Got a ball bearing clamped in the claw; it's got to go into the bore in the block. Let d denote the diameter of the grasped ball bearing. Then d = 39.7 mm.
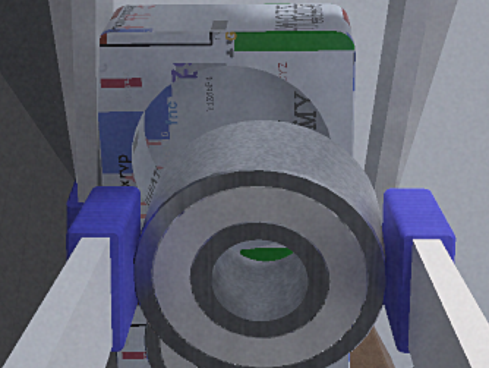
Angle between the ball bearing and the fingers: 11.7°
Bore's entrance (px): [232, 161]

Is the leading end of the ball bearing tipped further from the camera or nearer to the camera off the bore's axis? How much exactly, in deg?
Nearer, 3.0°

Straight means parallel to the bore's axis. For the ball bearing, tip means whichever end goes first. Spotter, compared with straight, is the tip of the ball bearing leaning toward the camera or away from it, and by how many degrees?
Toward the camera, 3.0°
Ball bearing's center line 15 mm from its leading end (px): [260, 275]
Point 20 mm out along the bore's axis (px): [226, 209]
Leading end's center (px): [264, 224]
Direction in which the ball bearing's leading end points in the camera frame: [0.03, -0.37, 0.93]
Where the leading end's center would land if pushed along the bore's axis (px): [267, 162]
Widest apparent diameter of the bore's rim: 202 px
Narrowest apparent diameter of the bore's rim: 183 px
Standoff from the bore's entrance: 24.6 mm
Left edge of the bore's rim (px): [131, 152]
